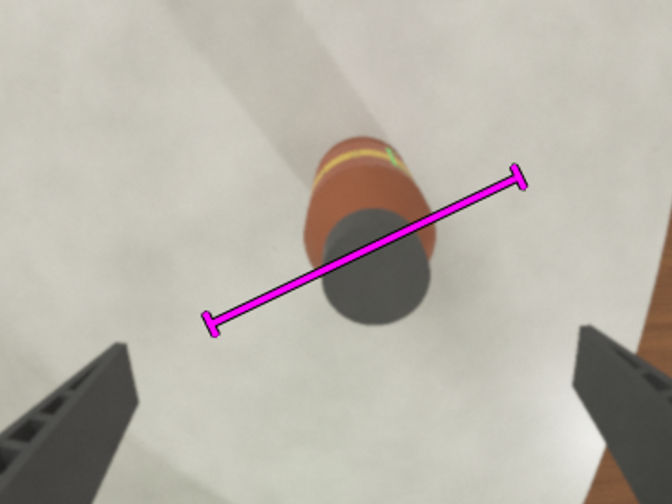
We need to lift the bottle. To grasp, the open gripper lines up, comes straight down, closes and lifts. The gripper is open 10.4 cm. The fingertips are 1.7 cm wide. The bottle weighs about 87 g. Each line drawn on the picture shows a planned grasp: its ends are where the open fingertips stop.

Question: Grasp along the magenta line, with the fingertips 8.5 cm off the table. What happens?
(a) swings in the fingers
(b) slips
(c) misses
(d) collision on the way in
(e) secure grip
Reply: e
